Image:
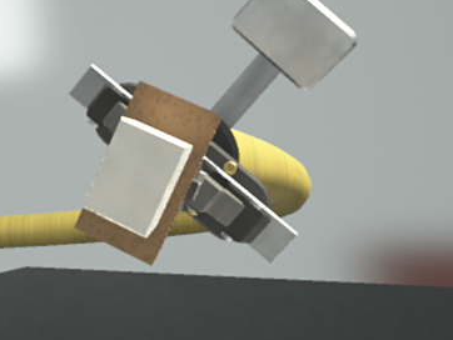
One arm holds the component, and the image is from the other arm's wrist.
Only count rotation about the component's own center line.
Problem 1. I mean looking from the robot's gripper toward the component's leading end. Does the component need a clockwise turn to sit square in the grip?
No

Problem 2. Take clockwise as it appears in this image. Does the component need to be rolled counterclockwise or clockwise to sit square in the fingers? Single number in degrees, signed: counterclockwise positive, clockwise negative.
-16
